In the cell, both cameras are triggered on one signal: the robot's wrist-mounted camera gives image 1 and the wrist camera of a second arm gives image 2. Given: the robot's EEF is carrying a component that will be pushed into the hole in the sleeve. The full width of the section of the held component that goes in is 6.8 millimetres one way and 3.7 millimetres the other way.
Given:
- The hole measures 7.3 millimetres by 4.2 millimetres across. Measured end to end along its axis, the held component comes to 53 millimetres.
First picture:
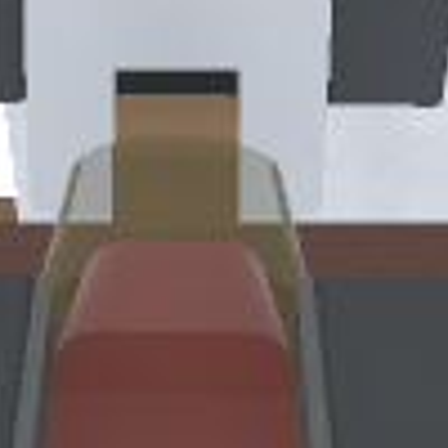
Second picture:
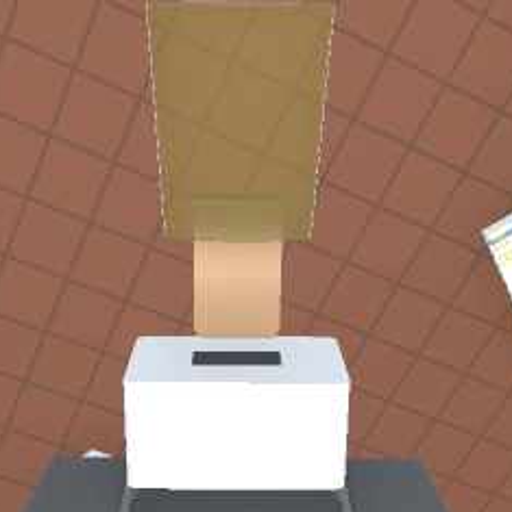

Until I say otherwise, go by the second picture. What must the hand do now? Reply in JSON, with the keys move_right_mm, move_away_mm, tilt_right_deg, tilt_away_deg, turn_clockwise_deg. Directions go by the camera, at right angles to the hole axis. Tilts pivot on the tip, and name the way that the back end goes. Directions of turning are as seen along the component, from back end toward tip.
{"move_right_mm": 0.0, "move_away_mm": -0.2, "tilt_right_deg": 0, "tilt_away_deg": 0, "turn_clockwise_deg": 0}
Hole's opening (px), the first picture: (176, 103)
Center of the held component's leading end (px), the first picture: (176, 120)
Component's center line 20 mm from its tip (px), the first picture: (174, 278)
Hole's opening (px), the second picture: (236, 358)
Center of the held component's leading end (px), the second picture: (236, 333)
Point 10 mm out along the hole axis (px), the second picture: (237, 233)
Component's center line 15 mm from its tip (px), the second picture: (238, 138)
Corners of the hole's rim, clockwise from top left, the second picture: (193, 351), (280, 351), (281, 365), (191, 365)
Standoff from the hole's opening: 2.0 mm
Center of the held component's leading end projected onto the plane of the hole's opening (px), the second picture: (236, 357)
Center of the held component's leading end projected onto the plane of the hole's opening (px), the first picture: (176, 107)
